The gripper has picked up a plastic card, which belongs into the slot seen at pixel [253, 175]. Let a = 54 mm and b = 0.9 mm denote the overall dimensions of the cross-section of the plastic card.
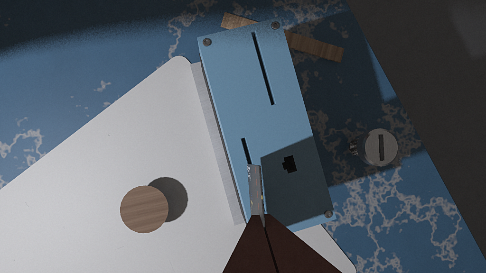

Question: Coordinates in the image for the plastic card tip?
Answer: [250, 203]

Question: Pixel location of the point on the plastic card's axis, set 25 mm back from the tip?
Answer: [253, 208]

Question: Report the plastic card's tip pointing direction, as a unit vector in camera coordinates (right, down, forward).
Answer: [-0.05, 0.08, 1.00]

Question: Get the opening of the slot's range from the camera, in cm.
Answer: 24.3 cm

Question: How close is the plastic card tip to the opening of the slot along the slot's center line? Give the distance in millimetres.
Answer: Can't tell exactly when looking along the axis: about 0 to 26 mm. A side view would settle it.

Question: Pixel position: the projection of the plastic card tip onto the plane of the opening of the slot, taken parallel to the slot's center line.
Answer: [248, 199]

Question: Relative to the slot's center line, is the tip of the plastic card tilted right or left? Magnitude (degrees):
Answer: 2.2 degrees right

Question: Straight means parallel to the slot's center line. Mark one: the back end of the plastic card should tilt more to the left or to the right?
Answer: right

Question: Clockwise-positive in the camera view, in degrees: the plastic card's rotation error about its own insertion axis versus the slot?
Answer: 11.4°

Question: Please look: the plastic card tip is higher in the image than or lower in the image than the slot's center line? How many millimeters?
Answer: 18.0 mm lower

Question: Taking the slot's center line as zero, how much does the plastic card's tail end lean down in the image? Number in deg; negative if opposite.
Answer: -2.7

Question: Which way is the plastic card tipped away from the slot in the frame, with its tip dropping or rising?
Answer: dropping
